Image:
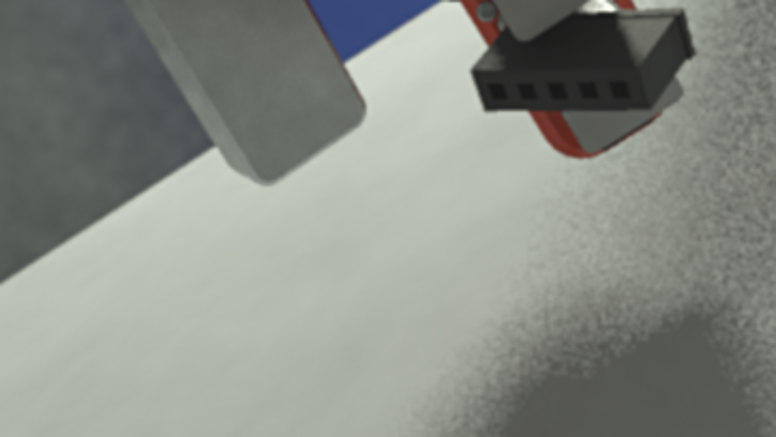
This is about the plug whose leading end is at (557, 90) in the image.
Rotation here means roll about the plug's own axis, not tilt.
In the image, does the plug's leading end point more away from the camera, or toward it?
Toward

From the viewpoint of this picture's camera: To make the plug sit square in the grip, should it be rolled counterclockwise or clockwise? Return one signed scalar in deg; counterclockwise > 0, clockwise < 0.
16
